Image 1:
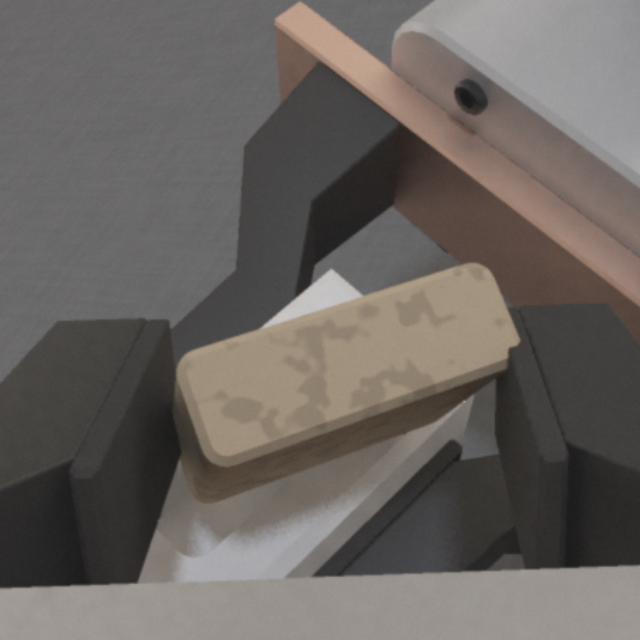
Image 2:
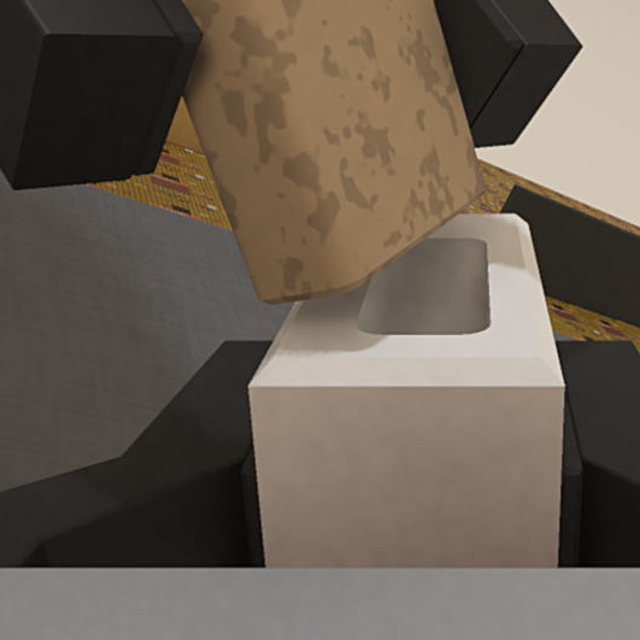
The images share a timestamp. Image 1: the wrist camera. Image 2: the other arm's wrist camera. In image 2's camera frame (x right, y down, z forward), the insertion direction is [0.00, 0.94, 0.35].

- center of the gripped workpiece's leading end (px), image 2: [387, 244]
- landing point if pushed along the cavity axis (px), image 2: [388, 291]
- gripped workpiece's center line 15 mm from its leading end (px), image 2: [333, 77]
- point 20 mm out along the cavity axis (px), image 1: [250, 352]
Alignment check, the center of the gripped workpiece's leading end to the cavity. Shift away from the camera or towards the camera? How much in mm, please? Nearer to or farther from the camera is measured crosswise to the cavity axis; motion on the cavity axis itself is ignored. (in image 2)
3.5 mm away
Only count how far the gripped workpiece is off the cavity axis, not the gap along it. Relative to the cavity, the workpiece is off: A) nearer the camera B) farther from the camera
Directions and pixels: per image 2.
A
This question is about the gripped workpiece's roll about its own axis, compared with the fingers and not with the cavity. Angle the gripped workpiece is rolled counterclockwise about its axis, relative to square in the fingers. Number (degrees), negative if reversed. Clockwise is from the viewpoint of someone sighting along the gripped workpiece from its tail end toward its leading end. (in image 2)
20
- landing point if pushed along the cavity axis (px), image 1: [311, 435]
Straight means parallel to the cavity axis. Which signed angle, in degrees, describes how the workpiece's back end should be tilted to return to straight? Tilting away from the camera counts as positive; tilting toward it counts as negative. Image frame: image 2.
-3°
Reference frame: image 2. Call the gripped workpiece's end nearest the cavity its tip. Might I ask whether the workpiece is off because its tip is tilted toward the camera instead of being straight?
Yes
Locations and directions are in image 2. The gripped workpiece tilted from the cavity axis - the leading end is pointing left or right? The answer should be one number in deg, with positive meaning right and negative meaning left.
16
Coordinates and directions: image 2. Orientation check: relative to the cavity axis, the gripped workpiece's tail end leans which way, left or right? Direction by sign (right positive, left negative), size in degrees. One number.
-16
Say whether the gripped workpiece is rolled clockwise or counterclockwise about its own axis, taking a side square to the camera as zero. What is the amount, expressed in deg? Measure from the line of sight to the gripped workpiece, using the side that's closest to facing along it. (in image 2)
32 deg clockwise
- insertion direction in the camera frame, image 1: [-0.05, 0.49, 0.87]
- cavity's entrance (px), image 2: [430, 278]
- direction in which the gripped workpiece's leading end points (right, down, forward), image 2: [0.27, 0.91, 0.30]
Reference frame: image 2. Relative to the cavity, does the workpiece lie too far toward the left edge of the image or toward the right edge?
It lies too far toward the left edge.
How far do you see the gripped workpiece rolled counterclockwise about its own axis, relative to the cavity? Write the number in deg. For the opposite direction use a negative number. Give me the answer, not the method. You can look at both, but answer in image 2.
-23
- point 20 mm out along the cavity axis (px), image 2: [426, 59]
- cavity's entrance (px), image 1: [263, 436]
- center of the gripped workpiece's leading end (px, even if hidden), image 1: [310, 419]
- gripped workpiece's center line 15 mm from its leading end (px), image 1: [333, 389]
